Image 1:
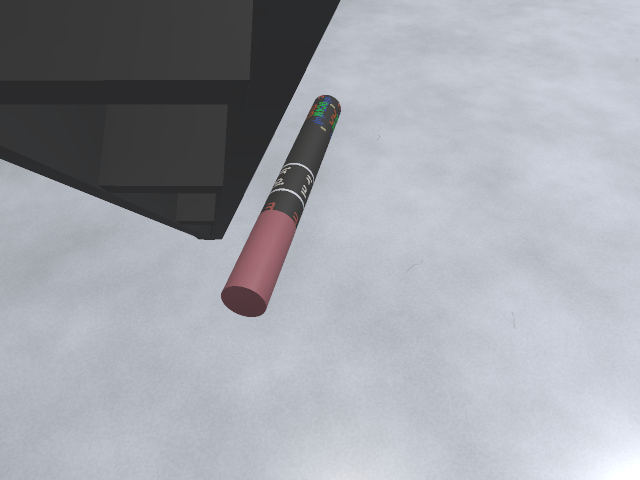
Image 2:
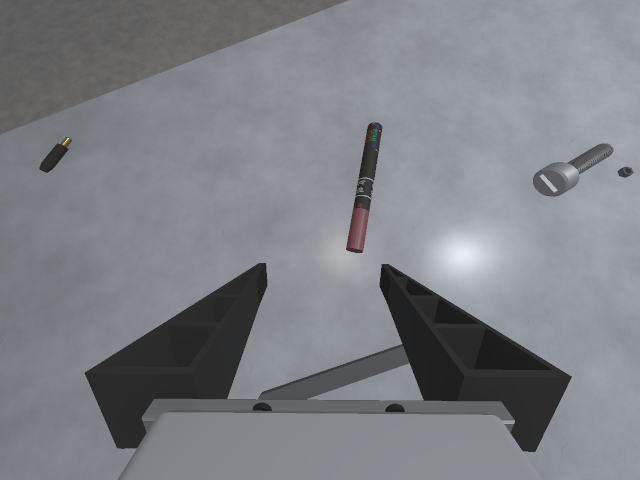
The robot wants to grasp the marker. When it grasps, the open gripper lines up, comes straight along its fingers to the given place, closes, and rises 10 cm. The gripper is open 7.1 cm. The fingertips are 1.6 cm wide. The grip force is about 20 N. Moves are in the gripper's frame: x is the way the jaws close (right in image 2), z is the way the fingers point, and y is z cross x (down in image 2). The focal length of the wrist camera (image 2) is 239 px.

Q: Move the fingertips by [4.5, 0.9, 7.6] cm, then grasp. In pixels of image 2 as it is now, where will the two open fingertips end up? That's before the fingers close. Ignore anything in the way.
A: [332, 245] and [408, 245]

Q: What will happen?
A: It's held firmly, and lifts cleanly.

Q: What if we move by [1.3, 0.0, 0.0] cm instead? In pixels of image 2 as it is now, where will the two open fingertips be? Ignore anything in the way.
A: [288, 274] and [401, 275]

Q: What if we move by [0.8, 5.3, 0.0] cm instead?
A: [283, 341] and [384, 342]

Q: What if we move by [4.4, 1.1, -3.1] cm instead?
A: [340, 322] and [477, 323]

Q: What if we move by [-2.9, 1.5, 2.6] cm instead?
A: [237, 276] and [332, 276]
